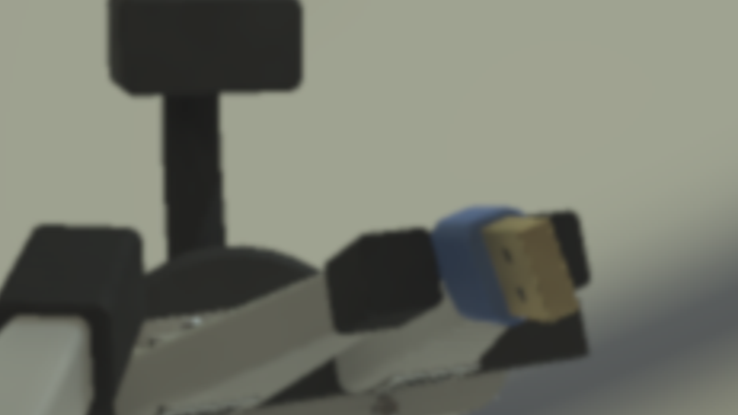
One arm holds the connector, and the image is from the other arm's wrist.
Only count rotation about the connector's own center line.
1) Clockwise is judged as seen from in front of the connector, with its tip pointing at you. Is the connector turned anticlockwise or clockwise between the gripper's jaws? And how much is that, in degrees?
16° anticlockwise

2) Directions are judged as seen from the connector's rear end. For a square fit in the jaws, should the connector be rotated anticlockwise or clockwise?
Anticlockwise

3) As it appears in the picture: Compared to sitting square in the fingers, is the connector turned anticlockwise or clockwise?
Anticlockwise
